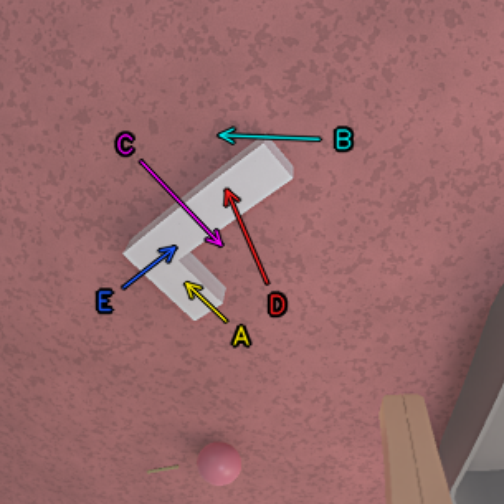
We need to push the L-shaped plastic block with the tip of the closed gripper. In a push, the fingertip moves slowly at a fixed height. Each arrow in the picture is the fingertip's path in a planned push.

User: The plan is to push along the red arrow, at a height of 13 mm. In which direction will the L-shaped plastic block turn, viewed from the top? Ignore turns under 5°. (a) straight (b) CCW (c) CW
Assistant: b
